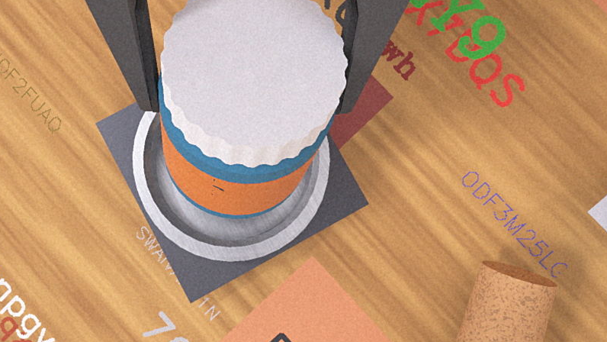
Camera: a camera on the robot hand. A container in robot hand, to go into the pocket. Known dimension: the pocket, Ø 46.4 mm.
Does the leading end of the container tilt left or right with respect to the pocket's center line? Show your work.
Leading end at (235, 151)
50 mm back along its center line: (252, 74)
If it were straight, that would be at (234, 126)
The difference has a component of 17.4 px right
At about 4.83 px/mm, that's 17.4 / 4.83 = 3.6 mm
Its back end leans asin(3.6 / 50) = 4° that way, so its leading end points left
So: left
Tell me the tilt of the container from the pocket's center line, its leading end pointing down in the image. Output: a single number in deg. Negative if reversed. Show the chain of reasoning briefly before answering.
Leading end at (235, 151)
50 mm back along its center line: (252, 74)
If it were straight, that would be at (234, 126)
The difference has a component of 52.7 px up in the image
At about 4.77 px/mm, that's 52.7 / 4.77 = 11.0 mm
Its back end leans asin(11.0 / 50) = 13° that way, so its leading end points down in the image
So: 13
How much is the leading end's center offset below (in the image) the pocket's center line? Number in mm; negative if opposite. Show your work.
Leading end at (235, 151), pocket at (231, 157)
Gap along the axis ≈ 4.2 mm
Pushed straight in, it lands at (235, 152)
Its miss has a component of 5.4 px up in the image
Scale that way ≈ 3.52 px/mm
Offset = 5.4 / 3.52 = 1.5 mm
So: -1.5
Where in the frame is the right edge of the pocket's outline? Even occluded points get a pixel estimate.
(313, 158)
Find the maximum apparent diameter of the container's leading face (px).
127
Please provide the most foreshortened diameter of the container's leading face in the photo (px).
120
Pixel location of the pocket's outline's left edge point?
(149, 157)
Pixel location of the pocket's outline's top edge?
(232, 77)
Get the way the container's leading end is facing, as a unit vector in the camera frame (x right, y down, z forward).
[-0.10, 0.32, 0.94]
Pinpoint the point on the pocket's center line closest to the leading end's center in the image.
(231, 156)
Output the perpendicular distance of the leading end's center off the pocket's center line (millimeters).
1.9
